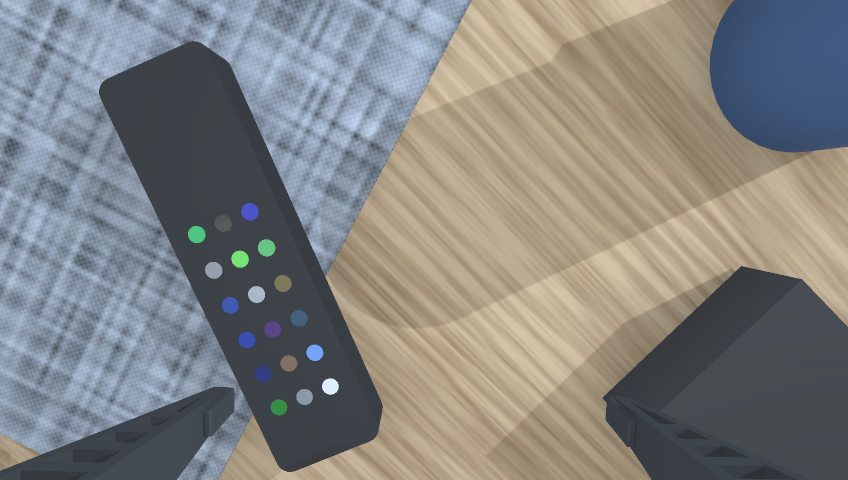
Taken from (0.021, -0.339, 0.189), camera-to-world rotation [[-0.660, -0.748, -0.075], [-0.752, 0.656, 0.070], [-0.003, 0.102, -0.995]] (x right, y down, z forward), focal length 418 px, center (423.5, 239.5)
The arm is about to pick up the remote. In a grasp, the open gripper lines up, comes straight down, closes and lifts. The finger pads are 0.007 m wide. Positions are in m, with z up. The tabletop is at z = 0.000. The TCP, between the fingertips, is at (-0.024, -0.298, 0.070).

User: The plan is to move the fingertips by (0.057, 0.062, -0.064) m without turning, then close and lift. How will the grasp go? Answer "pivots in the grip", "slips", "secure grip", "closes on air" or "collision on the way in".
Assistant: secure grip
